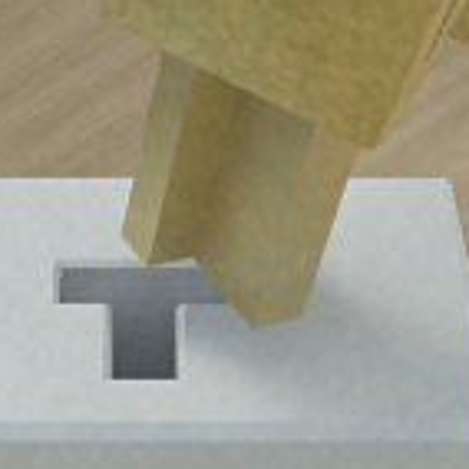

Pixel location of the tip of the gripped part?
[232, 270]
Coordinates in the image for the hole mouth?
[144, 316]
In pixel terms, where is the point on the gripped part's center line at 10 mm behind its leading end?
[269, 144]
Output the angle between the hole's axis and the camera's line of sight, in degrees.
50
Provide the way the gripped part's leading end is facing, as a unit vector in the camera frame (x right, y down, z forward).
[-0.18, 0.68, 0.71]
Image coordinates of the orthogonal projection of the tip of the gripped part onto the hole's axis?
[144, 285]
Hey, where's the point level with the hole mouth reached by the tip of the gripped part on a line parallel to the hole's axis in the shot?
[230, 301]
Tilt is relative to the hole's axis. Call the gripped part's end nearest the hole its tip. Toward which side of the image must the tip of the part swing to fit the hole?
Right
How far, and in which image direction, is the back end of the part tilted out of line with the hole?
11° to the right
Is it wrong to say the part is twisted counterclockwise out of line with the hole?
No
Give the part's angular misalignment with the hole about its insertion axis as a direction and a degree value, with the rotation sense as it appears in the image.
anticlockwise 30 deg
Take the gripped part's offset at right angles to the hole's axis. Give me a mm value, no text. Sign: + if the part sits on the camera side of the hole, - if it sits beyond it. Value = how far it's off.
-1.8
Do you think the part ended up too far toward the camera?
No
